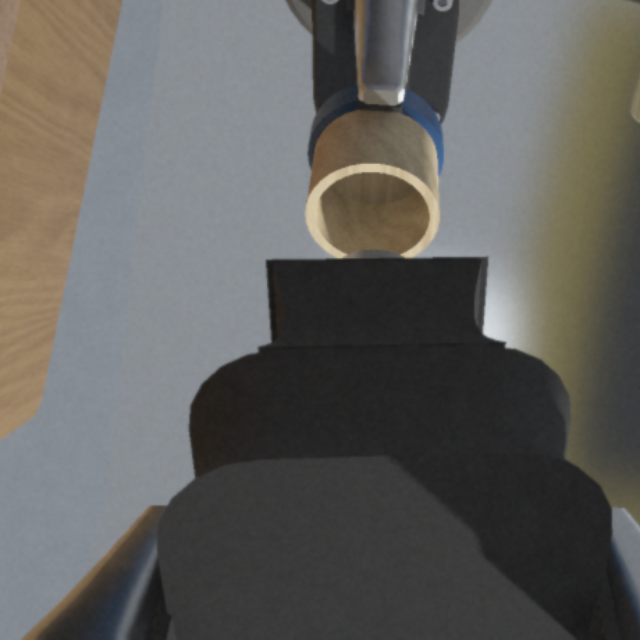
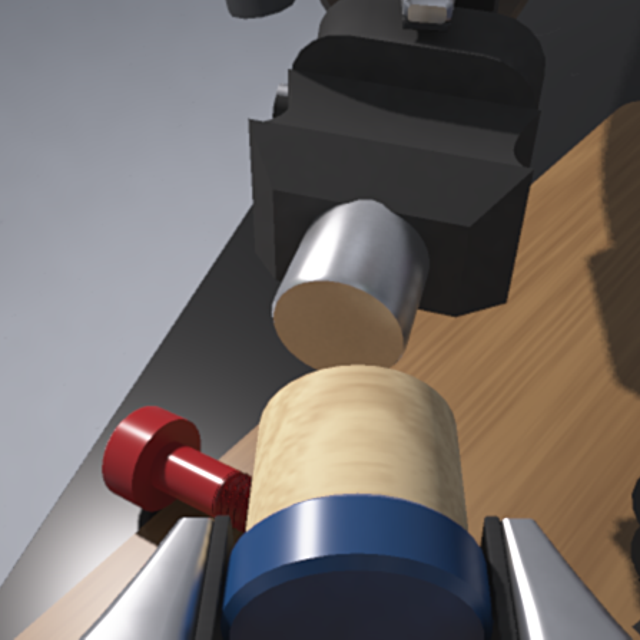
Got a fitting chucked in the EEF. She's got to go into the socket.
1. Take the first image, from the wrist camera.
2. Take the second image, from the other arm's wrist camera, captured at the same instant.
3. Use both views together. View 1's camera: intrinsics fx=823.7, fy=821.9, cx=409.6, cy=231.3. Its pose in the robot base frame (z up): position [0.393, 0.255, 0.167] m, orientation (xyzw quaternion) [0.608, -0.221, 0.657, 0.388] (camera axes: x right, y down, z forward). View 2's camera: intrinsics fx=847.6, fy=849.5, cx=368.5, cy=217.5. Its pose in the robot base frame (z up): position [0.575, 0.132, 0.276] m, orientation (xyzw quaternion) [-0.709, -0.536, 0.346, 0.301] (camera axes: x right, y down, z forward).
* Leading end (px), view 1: (373, 298)
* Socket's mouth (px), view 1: (372, 217)
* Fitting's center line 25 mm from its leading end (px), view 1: (376, 381)
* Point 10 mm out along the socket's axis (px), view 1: (370, 251)
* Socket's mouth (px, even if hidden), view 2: (358, 435)
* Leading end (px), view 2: (337, 331)
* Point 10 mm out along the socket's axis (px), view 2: (358, 380)
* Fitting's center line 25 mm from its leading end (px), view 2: (375, 231)
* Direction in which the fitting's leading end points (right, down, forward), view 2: [-0.24, 0.60, -0.76]
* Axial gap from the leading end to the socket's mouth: 19.3 mm
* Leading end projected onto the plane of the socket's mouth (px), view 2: (333, 431)
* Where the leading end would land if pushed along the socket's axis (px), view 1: (376, 230)
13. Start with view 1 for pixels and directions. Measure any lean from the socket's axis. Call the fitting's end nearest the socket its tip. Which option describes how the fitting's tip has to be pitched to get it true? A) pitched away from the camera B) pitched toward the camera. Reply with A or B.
B
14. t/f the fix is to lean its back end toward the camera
false
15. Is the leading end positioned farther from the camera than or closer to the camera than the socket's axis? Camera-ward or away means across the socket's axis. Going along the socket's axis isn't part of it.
Farther
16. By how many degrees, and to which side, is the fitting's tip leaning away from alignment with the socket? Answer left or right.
3 degrees, left
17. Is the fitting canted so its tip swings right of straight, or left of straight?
Left
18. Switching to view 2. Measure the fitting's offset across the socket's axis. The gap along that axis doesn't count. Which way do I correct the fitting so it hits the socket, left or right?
right
